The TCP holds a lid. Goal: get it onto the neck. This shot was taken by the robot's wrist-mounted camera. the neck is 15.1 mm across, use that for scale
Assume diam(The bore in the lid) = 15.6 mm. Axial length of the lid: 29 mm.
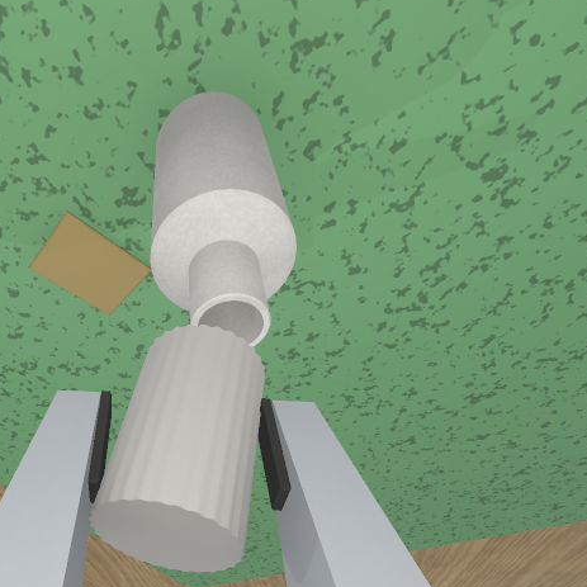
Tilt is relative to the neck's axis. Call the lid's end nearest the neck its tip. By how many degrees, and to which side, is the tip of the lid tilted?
11.9° to the right
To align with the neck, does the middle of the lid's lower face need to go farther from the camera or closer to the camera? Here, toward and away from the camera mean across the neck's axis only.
Farther
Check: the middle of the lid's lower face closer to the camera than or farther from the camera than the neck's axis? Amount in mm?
5.1 mm closer
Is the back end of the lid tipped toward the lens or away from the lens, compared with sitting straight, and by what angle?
Toward the lens, 2.7°
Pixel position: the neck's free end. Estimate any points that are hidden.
(230, 326)
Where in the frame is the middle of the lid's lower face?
(204, 370)
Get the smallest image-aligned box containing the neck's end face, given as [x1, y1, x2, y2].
[190, 294, 270, 354]
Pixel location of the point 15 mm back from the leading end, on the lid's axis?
(186, 446)
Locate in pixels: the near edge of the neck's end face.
(228, 294)
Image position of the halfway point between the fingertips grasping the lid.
(184, 405)
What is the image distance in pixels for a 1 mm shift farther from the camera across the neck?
4.0
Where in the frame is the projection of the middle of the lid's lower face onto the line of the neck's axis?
(237, 387)
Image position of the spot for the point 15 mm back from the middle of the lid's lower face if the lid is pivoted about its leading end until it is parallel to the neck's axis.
(209, 449)
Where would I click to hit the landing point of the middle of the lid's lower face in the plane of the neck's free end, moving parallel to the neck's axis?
(200, 309)
